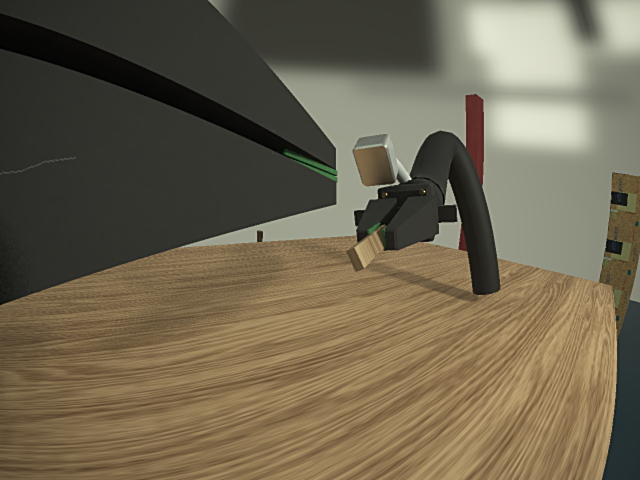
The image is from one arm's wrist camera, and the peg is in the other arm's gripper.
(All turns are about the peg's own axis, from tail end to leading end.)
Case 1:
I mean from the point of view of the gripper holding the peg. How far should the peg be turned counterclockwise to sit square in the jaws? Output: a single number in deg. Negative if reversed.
20
